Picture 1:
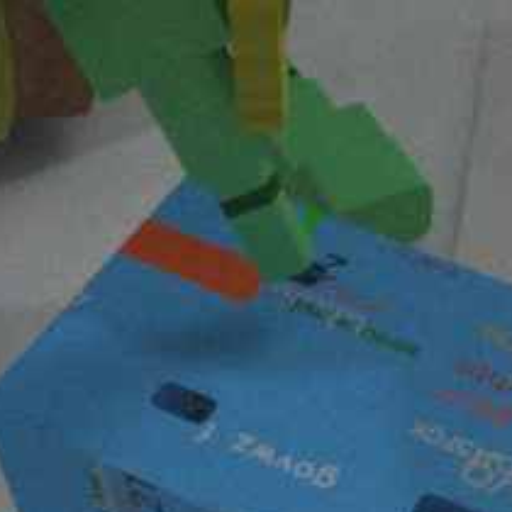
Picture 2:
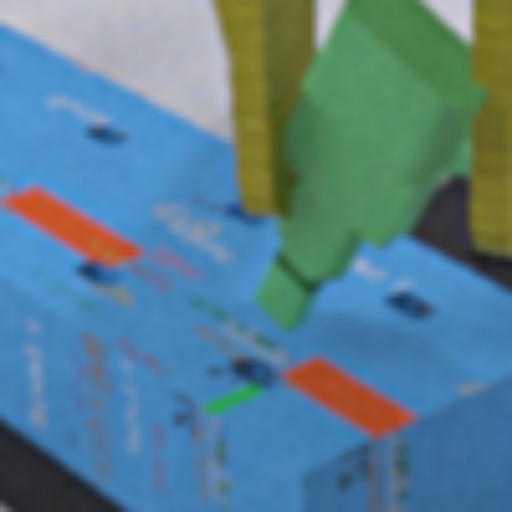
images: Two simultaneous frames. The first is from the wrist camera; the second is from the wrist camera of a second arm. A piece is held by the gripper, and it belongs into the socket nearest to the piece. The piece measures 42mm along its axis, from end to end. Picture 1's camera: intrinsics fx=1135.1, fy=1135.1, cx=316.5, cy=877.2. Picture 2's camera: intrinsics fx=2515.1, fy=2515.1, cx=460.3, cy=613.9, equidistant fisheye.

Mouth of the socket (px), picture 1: [295, 267]
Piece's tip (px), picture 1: [289, 268]
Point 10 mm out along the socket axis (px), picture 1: [290, 174]
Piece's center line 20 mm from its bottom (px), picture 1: [175, 57]
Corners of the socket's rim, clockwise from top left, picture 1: [278, 247], [330, 267], [313, 288], [260, 268]
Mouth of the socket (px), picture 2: [257, 373]
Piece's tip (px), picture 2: [278, 310]
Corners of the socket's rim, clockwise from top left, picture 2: [225, 367], [252, 355], [289, 379], [262, 391]
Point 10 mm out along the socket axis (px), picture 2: [253, 290]
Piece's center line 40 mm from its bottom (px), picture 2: [414, 56]
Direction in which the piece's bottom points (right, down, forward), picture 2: [-0.37, 0.51, 0.78]
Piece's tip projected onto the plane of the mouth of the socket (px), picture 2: [279, 347]
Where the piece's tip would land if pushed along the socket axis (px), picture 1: [292, 307]
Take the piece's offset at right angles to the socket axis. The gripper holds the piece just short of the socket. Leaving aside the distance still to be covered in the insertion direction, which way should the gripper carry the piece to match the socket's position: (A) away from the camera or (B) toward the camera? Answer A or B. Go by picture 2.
B
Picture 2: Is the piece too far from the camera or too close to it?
Too far from the camera, by 5.2 mm.
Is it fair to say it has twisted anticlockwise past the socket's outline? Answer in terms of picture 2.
Yes
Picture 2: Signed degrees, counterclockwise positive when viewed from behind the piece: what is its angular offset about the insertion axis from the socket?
+11
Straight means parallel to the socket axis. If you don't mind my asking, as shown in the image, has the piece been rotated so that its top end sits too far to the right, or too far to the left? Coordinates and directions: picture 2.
Its top end sits 20° too far to the right.
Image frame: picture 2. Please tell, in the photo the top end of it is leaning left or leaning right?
right
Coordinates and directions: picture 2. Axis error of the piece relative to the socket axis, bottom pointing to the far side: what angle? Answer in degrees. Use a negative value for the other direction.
22
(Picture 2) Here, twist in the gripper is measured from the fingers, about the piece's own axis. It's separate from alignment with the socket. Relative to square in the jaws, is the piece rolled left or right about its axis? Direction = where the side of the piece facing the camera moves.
Left
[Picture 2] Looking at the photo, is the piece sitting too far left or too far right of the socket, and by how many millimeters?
Too far right, 2.5 mm
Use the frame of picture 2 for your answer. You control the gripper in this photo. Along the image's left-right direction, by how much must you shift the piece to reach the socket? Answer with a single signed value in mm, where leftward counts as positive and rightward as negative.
+2.5 mm
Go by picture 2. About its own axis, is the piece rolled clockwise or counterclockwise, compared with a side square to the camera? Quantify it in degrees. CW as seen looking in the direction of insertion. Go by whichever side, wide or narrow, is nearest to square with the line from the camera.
Unclear from this view: somewhere between 36° clockwise and 6° counterclockwise. A closer look or another angle would help.
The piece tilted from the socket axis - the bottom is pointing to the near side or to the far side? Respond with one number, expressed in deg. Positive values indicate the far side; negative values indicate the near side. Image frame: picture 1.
-13
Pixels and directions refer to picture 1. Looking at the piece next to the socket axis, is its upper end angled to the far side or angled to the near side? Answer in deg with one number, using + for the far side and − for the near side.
13
